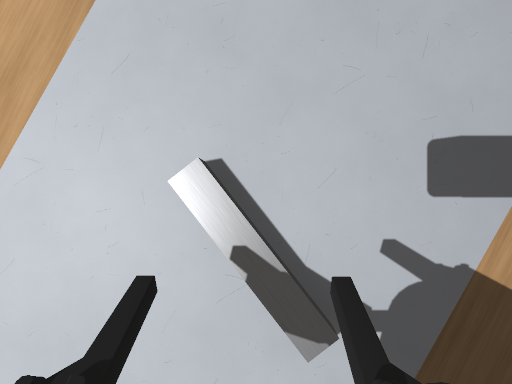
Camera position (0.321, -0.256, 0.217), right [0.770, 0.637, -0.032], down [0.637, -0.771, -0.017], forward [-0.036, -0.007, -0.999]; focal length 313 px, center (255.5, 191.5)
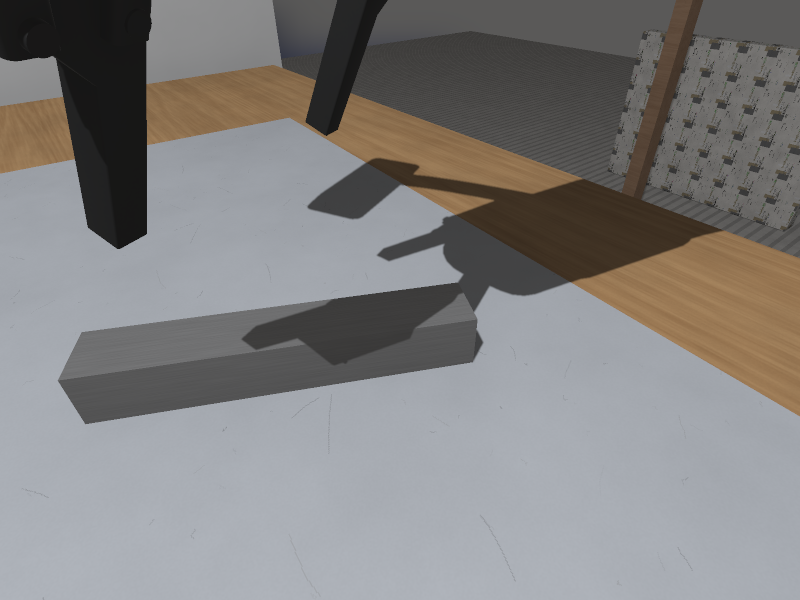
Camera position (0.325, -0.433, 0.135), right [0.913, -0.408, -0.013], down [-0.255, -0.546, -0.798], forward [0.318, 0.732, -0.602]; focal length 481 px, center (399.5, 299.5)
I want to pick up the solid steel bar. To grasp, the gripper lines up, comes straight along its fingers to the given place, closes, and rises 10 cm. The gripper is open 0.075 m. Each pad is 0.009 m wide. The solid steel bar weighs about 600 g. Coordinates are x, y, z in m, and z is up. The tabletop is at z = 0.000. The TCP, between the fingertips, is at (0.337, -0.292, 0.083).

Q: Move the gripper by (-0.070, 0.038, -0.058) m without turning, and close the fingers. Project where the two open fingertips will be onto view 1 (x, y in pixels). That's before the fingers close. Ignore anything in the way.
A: (141, 138) and (261, 137)

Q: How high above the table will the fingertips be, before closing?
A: 0.025 m

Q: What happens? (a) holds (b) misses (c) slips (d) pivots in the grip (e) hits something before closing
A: b

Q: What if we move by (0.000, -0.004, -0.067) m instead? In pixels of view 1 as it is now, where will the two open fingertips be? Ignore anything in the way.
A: (189, 259) and (305, 260)

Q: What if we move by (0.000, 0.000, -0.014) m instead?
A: (166, 276) and (324, 277)
